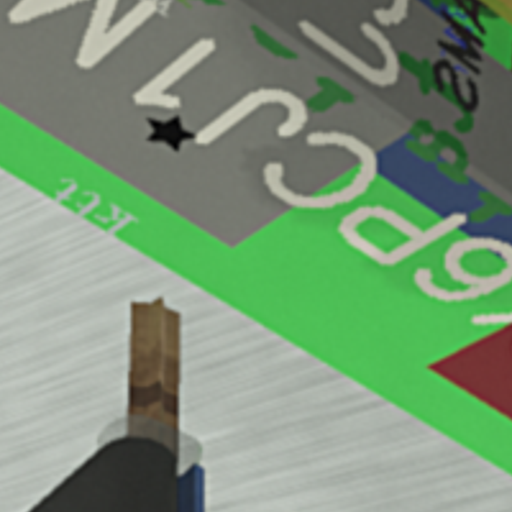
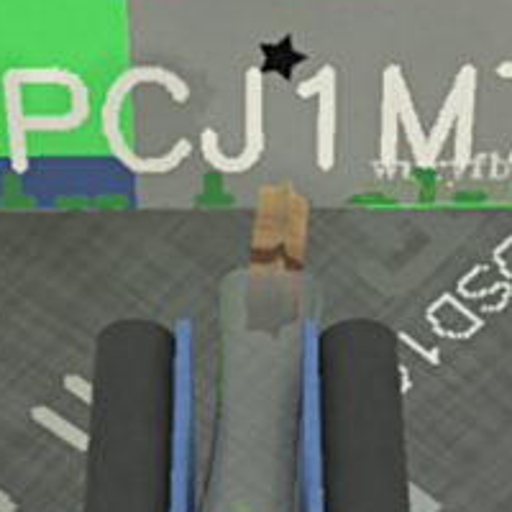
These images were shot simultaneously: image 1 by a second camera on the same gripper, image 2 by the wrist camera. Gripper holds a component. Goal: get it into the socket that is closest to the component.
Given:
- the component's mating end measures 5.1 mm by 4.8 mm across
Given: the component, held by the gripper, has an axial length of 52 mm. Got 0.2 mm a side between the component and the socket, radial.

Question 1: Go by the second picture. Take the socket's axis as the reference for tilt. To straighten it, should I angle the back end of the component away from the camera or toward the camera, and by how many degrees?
Toward the camera, 7 degrees
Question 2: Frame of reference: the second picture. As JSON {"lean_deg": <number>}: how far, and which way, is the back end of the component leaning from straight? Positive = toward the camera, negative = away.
{"lean_deg": -7}
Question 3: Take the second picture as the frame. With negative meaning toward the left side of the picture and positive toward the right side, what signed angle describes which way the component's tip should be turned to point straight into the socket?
-5°
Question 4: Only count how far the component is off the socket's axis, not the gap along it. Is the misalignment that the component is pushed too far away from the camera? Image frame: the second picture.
Yes
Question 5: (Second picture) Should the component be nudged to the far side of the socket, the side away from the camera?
No
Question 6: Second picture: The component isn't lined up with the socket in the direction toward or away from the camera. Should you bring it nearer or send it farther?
Nearer
